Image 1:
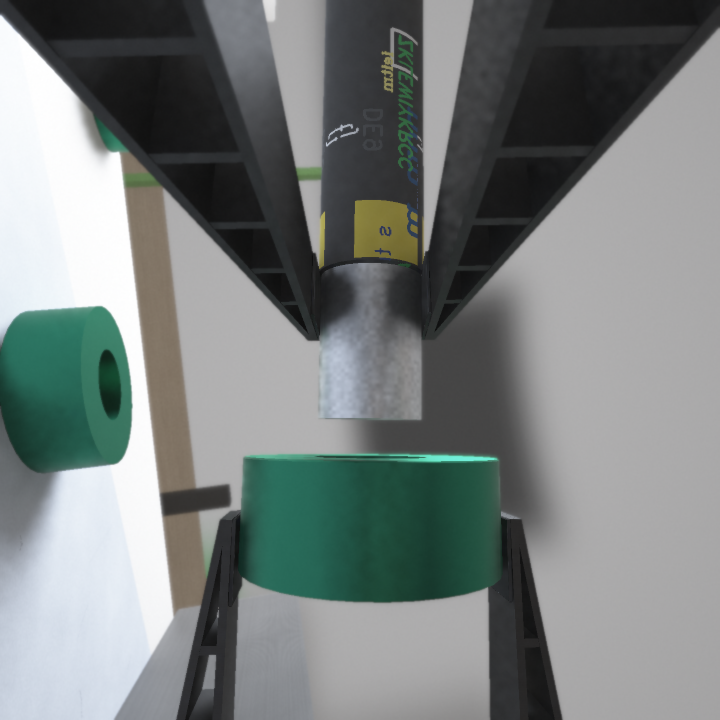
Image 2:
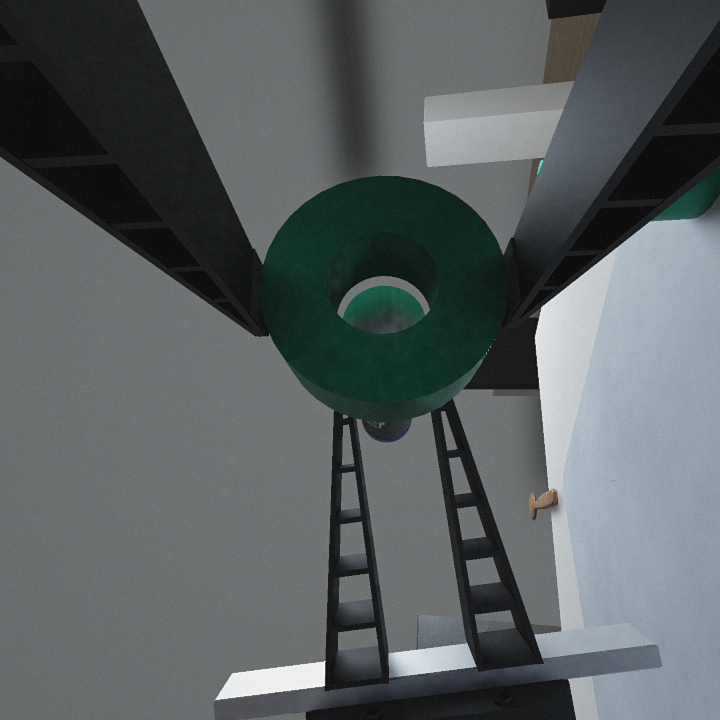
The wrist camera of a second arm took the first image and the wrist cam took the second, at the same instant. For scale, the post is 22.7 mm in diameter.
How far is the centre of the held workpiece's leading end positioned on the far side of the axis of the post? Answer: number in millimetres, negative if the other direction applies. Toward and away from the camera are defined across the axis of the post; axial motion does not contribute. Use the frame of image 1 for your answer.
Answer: -2.1
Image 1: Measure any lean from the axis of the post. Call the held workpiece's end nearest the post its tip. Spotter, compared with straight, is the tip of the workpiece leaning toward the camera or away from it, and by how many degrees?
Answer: Away from the camera, 1.6°
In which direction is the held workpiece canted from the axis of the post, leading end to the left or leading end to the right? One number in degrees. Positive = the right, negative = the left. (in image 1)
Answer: -0.3
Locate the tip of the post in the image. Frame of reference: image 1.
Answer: (369, 419)
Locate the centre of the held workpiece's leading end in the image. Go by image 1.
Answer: (370, 456)
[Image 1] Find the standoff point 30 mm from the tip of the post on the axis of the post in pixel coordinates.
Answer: (367, 561)
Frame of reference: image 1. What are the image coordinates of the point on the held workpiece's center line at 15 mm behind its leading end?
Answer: (369, 529)
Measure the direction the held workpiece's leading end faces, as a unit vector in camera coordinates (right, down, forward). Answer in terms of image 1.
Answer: [0.01, -0.99, 0.16]
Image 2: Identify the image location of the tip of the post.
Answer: (384, 323)
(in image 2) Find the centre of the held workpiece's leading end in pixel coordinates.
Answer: (383, 318)
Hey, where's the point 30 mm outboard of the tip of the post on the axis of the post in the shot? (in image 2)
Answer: (382, 269)
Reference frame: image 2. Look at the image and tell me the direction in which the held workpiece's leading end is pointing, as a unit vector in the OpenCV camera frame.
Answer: [0.06, 0.29, 0.95]
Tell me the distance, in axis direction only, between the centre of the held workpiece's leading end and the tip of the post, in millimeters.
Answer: 8.1
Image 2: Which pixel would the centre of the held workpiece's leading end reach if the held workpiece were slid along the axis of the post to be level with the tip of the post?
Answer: (384, 330)
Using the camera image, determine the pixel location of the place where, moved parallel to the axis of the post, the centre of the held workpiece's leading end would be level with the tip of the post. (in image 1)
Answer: (370, 418)
